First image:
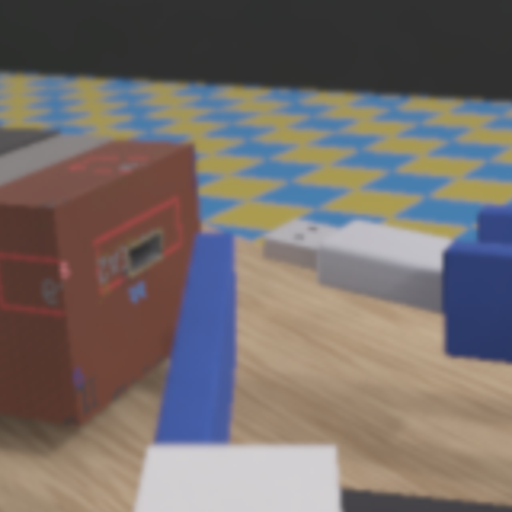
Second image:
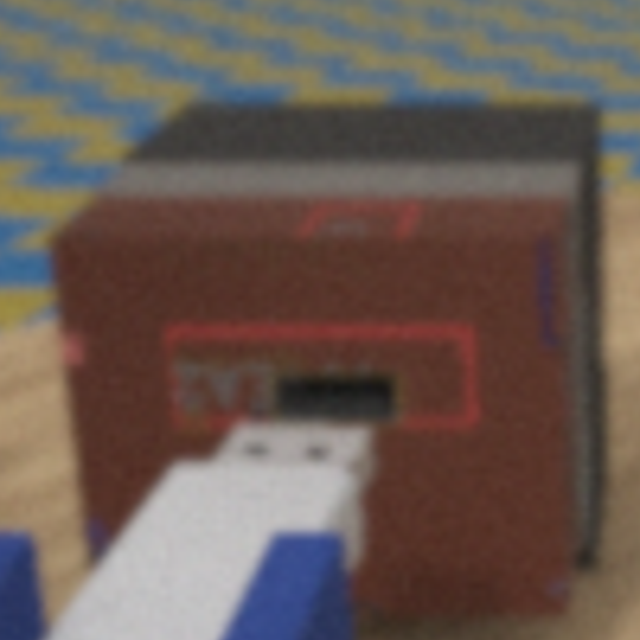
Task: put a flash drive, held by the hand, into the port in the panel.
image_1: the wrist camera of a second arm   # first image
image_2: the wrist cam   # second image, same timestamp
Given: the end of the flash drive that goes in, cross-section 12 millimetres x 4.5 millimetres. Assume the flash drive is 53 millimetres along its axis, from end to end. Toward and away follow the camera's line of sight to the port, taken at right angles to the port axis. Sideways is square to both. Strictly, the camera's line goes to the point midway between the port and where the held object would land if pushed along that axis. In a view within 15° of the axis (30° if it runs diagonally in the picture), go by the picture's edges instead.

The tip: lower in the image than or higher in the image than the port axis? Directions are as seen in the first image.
Higher
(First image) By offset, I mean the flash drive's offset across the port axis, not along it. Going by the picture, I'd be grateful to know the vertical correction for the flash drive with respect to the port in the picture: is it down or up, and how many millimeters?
Down, 4.9 mm
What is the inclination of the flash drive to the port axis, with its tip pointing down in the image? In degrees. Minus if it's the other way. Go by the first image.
-7
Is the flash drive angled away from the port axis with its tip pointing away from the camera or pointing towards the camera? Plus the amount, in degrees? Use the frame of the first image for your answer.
4° away
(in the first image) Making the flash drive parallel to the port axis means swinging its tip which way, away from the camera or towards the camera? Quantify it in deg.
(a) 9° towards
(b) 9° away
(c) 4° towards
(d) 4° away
c
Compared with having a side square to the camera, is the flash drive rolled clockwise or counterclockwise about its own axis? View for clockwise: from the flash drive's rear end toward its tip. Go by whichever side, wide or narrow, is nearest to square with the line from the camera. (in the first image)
Counterclockwise
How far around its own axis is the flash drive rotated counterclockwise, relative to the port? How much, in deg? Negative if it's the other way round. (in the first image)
0
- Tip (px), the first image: (278, 238)
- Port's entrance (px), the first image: (145, 252)
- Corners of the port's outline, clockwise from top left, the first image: (127, 249), (160, 231), (162, 254), (130, 274)
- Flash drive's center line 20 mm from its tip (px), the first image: (376, 260)
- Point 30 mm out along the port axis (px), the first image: (286, 265)
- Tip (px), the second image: (307, 448)
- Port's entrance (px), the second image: (337, 398)
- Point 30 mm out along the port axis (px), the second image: (282, 503)
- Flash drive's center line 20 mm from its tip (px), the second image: (241, 552)
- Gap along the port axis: 27.7 mm
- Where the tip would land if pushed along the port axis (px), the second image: (355, 357)
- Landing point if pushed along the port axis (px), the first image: (149, 227)
